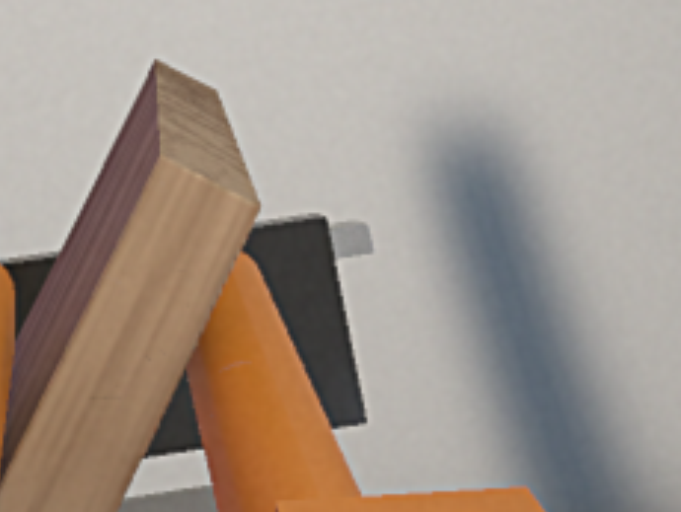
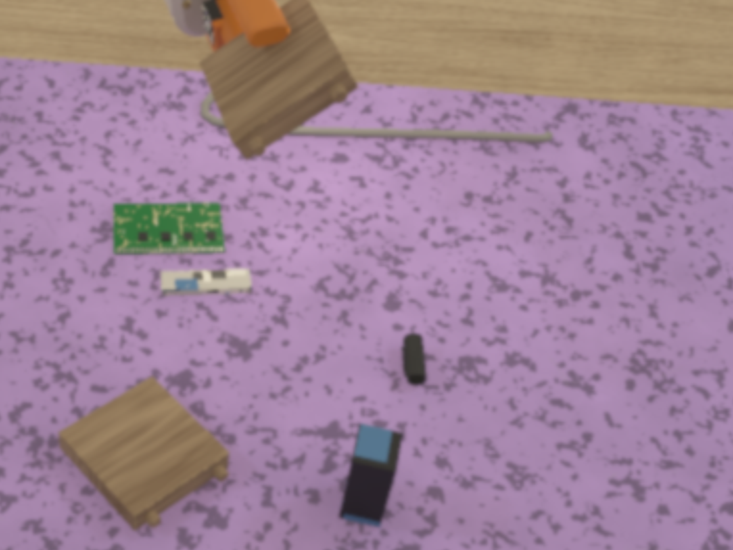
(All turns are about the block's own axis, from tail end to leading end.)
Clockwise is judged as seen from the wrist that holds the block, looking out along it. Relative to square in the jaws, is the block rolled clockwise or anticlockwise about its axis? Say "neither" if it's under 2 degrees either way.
clockwise

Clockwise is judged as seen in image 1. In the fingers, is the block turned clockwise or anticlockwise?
clockwise

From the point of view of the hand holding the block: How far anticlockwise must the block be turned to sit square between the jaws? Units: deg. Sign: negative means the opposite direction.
27
